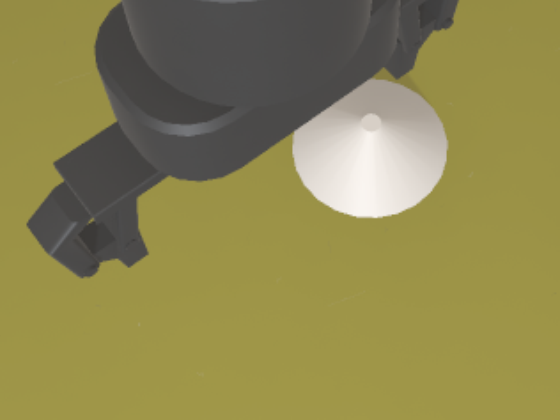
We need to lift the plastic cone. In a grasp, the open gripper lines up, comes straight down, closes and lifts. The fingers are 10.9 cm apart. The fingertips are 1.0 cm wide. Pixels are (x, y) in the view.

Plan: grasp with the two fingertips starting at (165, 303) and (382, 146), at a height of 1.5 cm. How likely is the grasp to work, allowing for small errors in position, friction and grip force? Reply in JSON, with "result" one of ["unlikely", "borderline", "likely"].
{"result": "unlikely"}
